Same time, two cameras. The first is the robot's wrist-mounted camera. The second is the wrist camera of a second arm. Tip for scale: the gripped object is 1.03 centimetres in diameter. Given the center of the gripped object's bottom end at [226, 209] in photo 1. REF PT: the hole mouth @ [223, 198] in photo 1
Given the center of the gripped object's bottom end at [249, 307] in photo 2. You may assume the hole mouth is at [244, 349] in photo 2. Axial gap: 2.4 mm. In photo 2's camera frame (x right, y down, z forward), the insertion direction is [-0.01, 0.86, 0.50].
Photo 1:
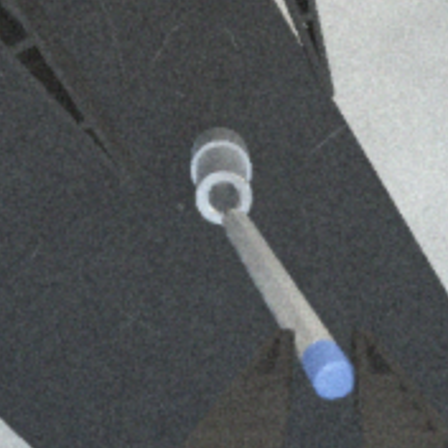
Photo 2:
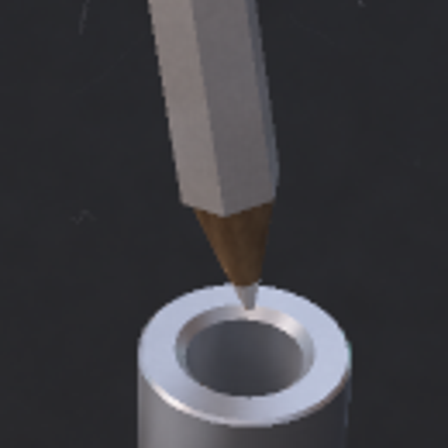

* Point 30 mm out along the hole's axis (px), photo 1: [226, 225]
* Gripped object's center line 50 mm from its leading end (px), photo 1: [257, 257]
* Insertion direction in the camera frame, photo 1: [-0.13, -0.47, 0.87]
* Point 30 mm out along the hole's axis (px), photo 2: [255, 96]
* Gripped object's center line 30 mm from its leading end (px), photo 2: [209, 44]
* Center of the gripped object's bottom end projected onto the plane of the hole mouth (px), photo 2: [248, 326]
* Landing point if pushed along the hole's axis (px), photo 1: [226, 207]
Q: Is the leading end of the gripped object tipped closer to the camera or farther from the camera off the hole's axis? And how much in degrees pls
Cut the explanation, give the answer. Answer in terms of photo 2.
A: Closer, 3°
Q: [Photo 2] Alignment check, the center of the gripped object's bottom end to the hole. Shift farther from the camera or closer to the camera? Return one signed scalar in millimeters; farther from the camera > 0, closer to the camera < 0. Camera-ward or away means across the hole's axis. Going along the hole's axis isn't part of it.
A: -3.5
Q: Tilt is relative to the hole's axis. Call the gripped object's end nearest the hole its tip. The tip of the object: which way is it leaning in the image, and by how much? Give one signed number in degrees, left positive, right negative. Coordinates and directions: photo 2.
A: -9°
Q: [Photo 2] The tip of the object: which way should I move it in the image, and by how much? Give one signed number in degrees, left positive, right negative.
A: 9°
